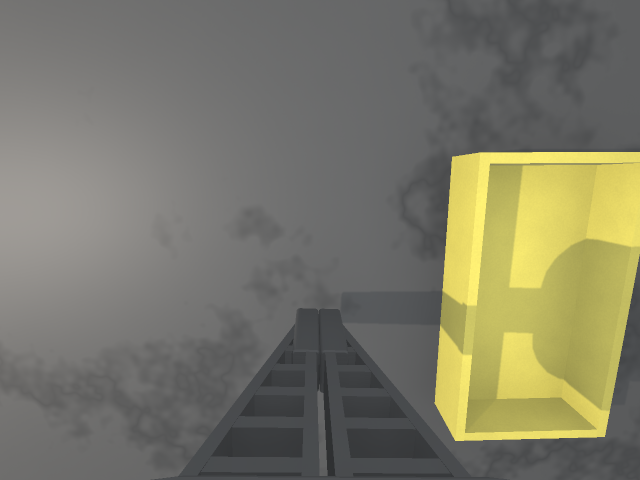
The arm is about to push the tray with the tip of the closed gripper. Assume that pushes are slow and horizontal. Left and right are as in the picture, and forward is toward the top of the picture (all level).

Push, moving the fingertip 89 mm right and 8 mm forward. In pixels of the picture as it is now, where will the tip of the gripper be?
(524, 305)

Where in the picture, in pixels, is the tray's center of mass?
(523, 294)

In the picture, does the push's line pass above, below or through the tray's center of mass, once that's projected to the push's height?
Through it

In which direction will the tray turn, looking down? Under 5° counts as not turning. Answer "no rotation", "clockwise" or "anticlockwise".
no rotation

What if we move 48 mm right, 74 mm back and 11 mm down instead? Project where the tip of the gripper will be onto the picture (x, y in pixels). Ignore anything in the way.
(411, 449)
